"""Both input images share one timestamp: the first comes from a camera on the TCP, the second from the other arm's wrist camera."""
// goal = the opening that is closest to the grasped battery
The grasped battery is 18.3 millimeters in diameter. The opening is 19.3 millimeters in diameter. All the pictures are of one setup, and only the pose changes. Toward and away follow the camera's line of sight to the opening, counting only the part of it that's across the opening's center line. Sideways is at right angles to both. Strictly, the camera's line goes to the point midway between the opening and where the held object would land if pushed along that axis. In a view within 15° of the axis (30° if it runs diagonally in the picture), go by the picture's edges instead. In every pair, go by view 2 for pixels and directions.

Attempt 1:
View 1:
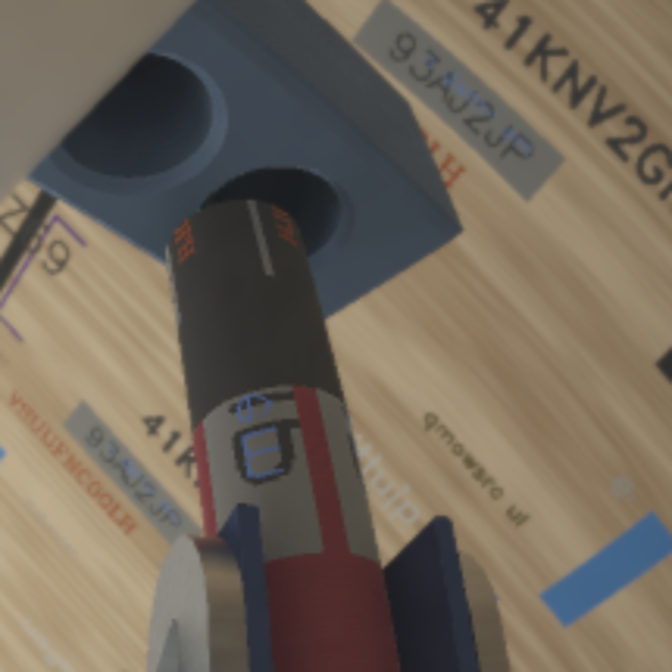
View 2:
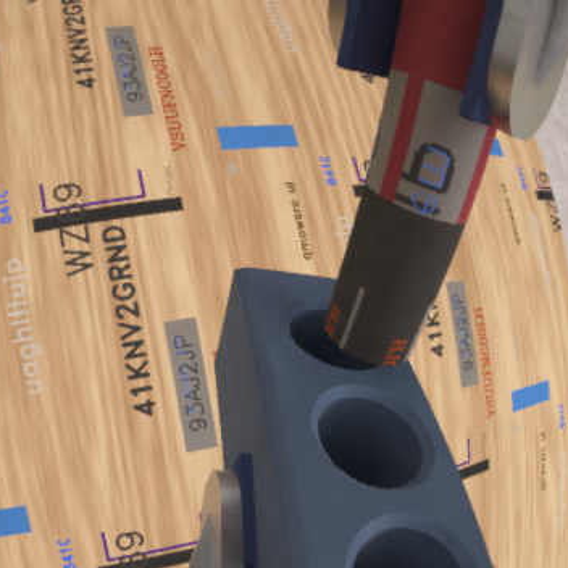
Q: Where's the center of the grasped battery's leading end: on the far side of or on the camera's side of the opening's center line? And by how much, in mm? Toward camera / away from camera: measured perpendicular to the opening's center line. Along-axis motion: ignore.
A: 1 mm to the camera's side

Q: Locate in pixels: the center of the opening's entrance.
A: (337, 331)

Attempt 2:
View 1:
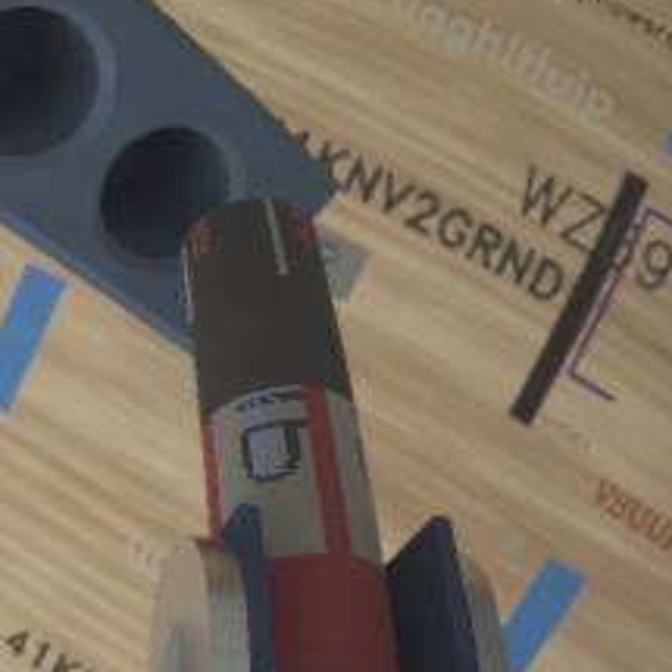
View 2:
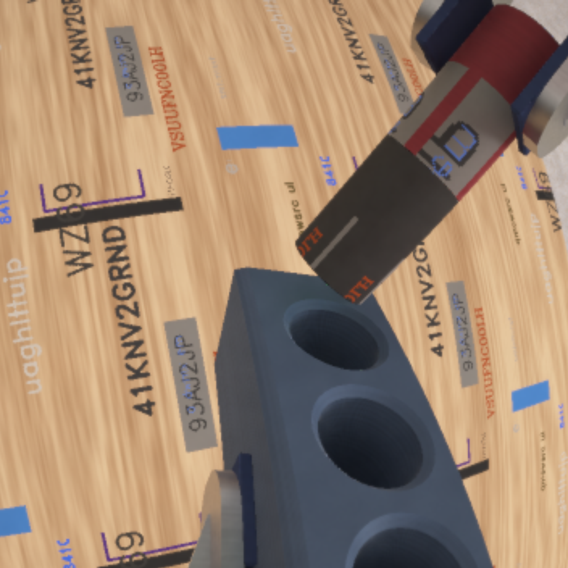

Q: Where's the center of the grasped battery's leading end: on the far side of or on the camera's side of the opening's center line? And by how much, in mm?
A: 7 mm to the far side

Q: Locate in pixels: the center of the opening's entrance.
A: (337, 331)

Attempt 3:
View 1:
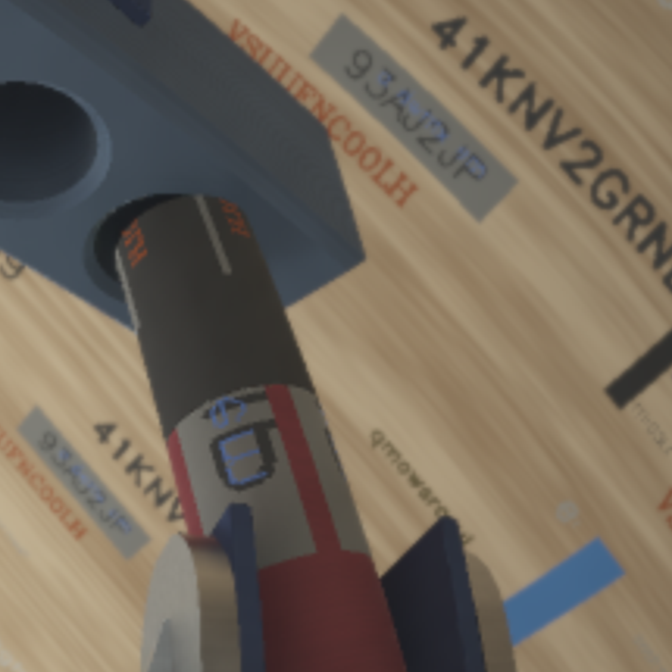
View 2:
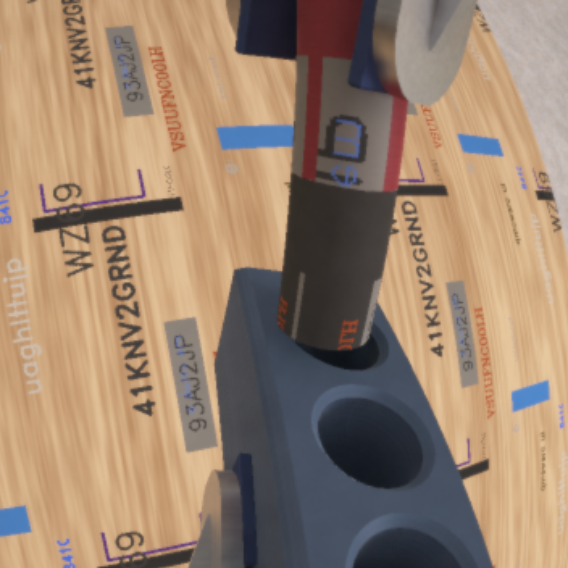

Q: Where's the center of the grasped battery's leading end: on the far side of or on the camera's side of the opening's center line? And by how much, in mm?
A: 3 mm to the camera's side

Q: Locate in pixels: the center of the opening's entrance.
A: (337, 331)

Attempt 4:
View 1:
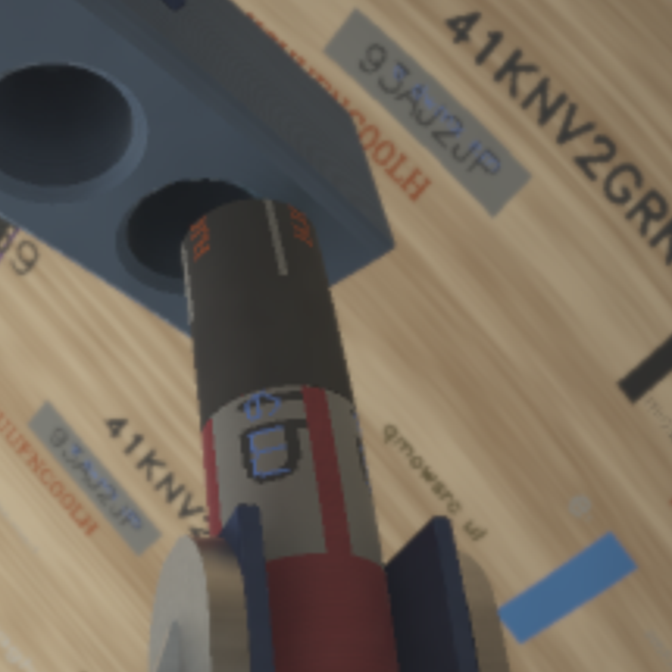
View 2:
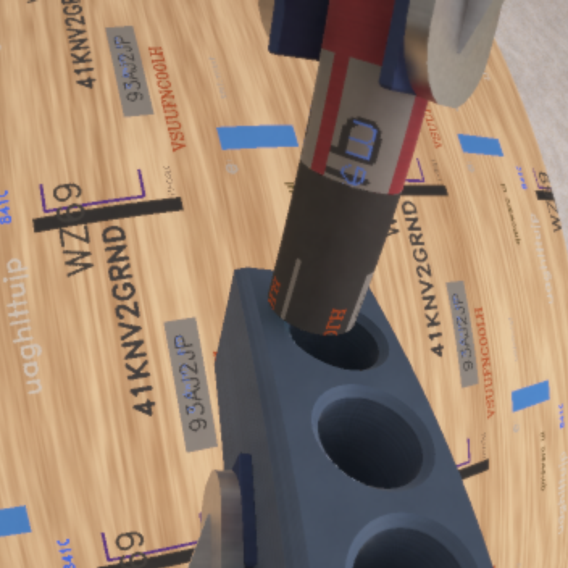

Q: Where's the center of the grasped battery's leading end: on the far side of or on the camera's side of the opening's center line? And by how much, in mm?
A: 1 mm to the far side

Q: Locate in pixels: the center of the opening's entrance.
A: (337, 331)

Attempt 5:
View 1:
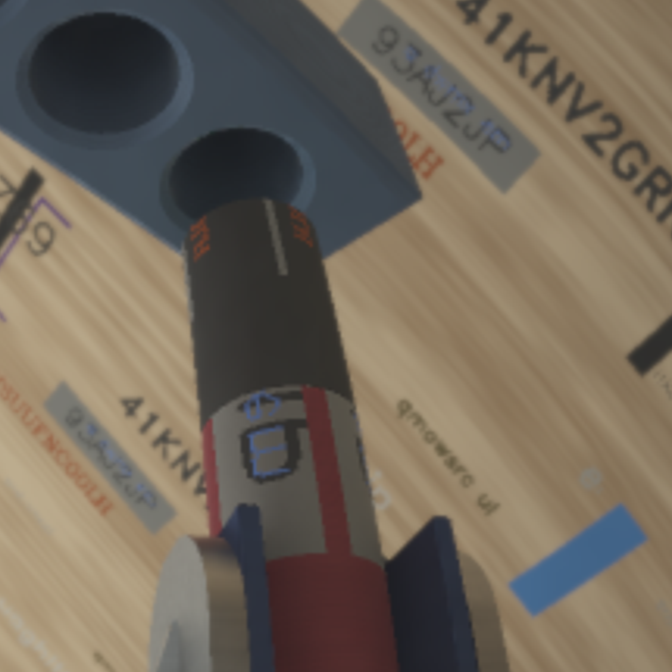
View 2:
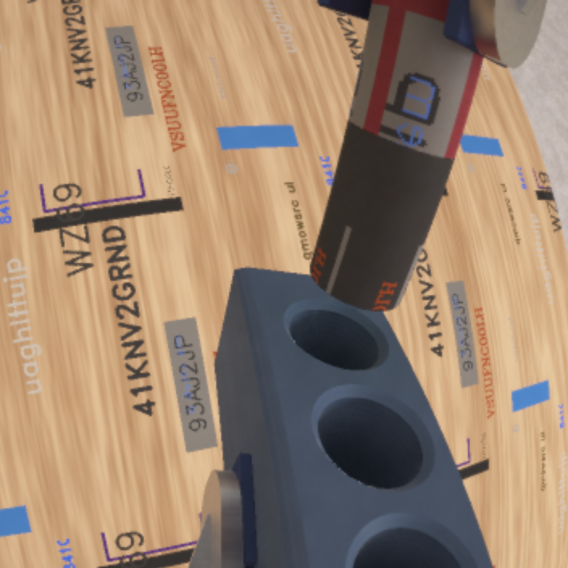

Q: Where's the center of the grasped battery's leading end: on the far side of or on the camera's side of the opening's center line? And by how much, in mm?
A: 0 mm

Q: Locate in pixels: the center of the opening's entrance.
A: (337, 331)

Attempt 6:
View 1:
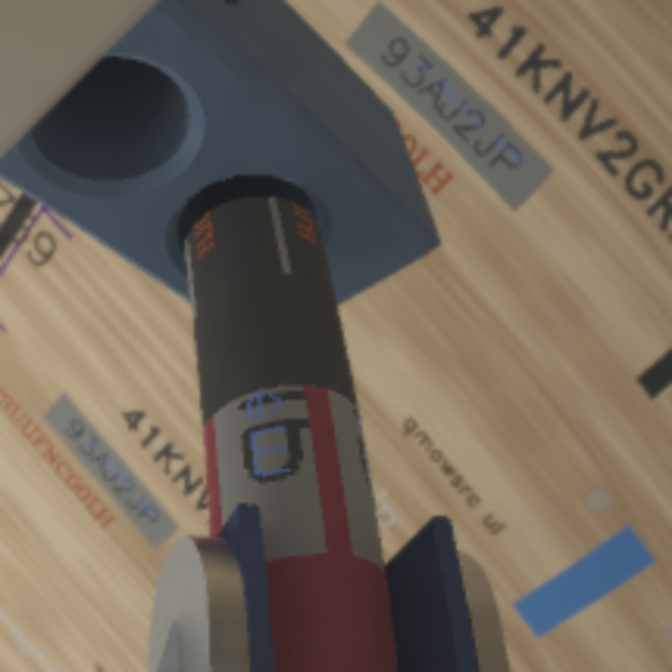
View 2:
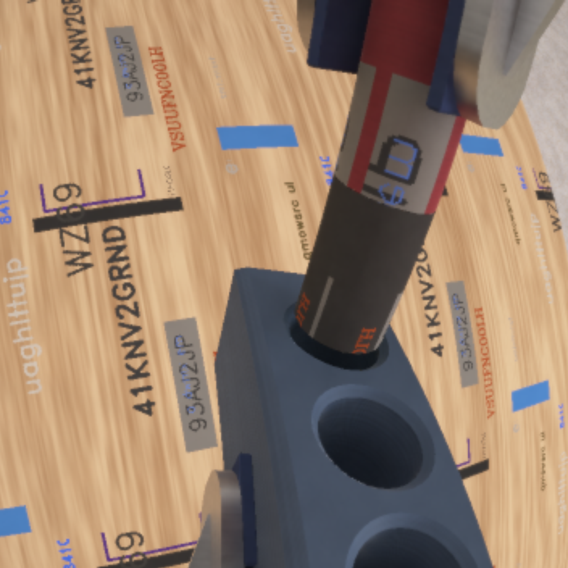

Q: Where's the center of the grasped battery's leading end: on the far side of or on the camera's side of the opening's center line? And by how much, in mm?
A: 0 mm

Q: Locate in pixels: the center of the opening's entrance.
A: (337, 331)
